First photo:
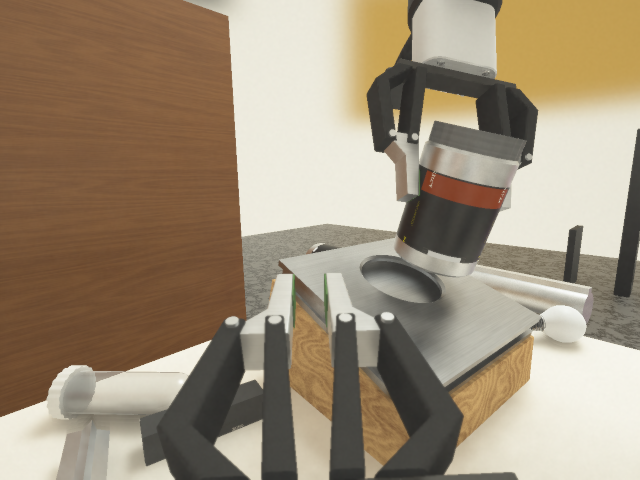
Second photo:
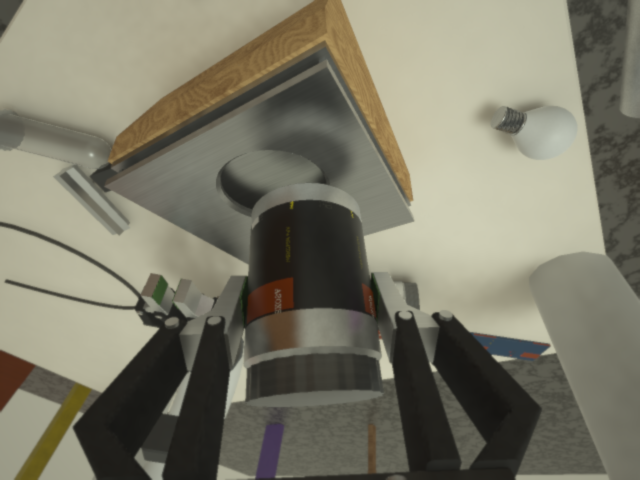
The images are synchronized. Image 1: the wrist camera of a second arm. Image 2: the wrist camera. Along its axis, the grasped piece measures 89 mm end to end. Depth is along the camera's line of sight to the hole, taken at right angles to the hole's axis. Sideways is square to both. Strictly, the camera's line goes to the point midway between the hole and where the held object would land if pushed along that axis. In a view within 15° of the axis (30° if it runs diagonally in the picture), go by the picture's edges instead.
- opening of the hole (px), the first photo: [402, 276]
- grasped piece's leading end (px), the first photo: [431, 257]
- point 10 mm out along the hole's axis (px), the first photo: [406, 264]
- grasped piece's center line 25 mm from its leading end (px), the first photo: [443, 225]
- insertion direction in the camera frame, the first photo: [-0.18, 0.89, 0.42]
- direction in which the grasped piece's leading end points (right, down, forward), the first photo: [-0.20, 0.90, 0.38]
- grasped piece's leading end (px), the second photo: [306, 215]
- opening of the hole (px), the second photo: [274, 190]
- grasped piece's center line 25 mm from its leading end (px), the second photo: [308, 256]
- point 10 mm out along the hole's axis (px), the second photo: [273, 205]
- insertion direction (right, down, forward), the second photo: [-0.04, -0.87, 0.49]
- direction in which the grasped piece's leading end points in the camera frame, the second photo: [-0.06, -0.86, 0.51]
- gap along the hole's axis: 17.4 mm
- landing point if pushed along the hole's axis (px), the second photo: [305, 189]
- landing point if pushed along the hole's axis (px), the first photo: [423, 278]
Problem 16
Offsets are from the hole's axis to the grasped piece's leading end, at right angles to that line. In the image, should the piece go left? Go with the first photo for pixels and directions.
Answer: Yes
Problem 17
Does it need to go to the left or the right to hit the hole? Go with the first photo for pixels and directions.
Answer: left
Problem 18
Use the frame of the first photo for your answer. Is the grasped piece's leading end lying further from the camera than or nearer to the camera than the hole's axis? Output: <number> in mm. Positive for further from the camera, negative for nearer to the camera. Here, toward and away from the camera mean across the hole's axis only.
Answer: +9.2
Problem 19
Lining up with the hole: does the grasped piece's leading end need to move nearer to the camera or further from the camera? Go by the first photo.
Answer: nearer
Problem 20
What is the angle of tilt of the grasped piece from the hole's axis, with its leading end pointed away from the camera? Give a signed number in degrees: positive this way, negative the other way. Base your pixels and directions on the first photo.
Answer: -2
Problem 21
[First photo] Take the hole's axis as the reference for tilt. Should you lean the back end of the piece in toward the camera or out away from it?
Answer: toward
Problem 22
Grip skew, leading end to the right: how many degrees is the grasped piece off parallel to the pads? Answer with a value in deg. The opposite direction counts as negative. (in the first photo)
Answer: -2
